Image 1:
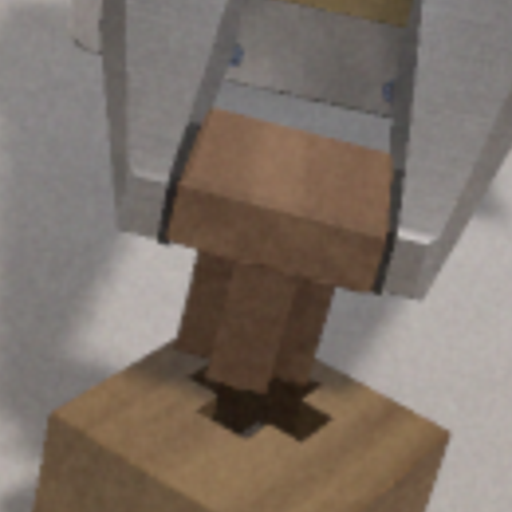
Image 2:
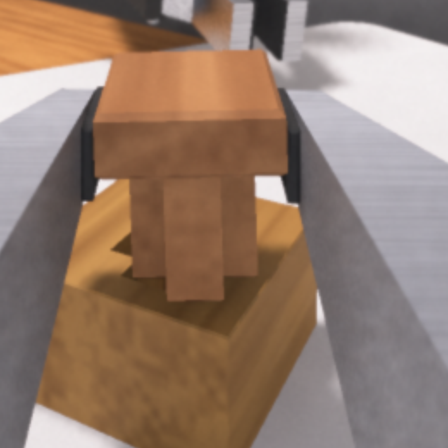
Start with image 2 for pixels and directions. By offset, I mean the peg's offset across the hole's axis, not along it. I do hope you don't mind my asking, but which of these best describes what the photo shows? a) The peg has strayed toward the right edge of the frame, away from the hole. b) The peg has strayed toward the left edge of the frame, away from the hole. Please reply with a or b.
a
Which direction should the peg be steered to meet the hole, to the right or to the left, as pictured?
It should be steered to the left.
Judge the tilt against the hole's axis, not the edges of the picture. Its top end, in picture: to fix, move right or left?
right
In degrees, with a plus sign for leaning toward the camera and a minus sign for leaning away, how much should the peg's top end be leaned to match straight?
-3°
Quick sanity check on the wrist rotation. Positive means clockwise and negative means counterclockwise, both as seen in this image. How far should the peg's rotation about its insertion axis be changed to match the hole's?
27°
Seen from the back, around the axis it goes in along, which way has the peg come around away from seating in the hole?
Counterclockwise
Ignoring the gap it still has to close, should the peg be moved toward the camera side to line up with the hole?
No
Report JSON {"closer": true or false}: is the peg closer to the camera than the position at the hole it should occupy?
{"closer": true}
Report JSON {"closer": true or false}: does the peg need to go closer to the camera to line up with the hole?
{"closer": false}
